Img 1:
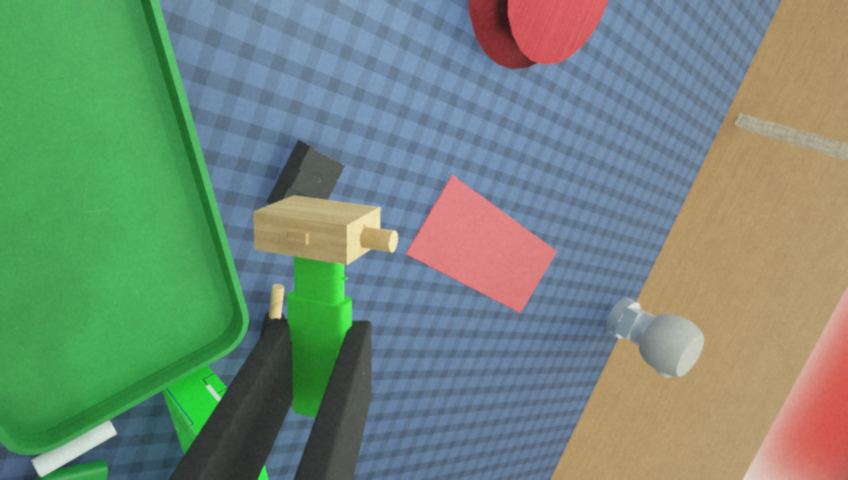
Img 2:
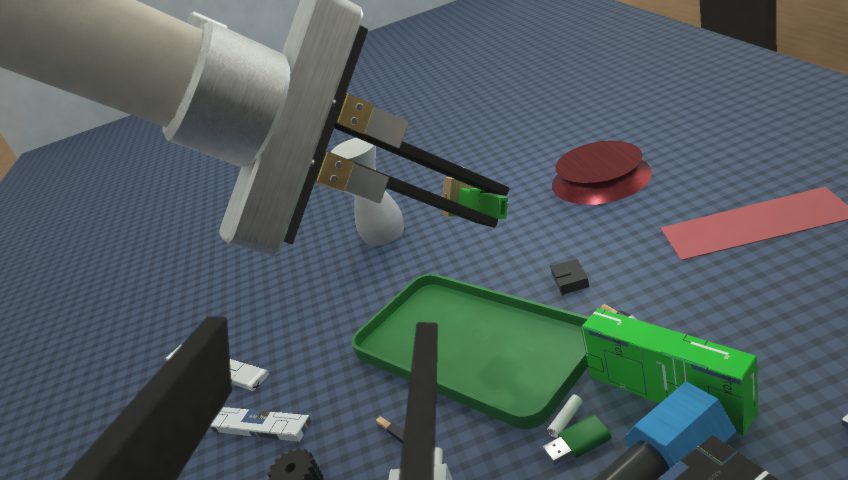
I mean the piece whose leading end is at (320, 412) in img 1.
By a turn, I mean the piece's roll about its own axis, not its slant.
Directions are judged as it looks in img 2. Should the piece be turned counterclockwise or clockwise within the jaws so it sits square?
Clockwise

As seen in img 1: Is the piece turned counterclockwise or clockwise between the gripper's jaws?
Clockwise
